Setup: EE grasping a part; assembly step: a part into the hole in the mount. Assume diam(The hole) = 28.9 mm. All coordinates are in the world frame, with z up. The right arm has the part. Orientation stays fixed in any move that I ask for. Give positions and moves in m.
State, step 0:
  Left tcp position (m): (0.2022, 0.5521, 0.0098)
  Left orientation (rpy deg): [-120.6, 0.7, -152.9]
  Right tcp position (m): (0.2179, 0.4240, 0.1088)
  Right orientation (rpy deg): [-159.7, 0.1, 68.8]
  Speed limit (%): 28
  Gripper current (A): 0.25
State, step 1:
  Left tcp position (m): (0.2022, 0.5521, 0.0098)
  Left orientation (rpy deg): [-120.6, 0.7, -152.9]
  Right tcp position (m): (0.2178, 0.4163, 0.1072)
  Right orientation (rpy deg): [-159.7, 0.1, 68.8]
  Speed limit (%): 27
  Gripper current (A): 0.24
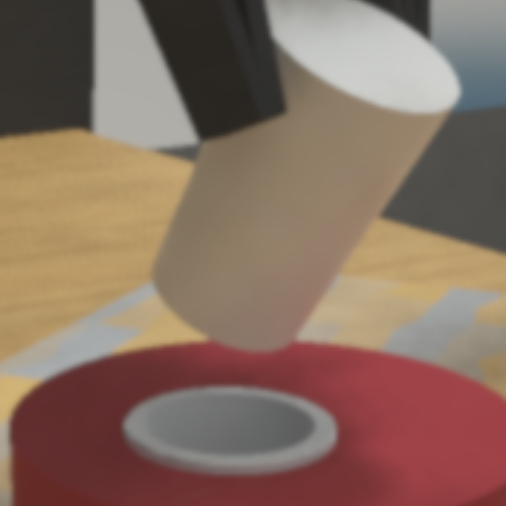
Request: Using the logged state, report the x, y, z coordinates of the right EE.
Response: (0.2178, 0.4163, 0.1072)

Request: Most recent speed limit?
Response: 27%

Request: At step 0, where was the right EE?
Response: (0.2179, 0.4240, 0.1088)

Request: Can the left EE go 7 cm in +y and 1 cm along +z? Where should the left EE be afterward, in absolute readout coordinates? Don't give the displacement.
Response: (0.2022, 0.6221, 0.0198)
